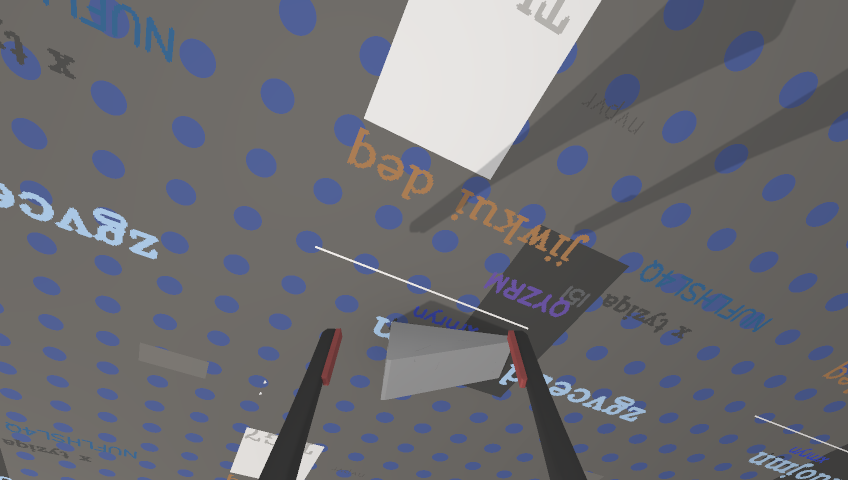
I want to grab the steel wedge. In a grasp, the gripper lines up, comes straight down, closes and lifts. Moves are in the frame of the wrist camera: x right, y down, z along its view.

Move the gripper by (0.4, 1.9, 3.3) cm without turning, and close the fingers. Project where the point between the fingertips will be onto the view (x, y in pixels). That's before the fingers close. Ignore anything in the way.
(434, 355)

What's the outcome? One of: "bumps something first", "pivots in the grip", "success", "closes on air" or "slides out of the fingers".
slides out of the fingers

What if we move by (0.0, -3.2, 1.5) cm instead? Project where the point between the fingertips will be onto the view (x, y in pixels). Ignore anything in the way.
(424, 243)

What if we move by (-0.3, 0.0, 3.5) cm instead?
(418, 312)

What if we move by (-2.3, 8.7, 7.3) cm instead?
(384, 449)

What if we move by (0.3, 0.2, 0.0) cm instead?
(431, 338)

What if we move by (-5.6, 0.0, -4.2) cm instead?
(191, 380)

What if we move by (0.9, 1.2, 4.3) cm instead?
(442, 332)

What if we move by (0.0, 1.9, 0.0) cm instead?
(425, 385)

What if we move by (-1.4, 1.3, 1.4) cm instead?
(389, 355)
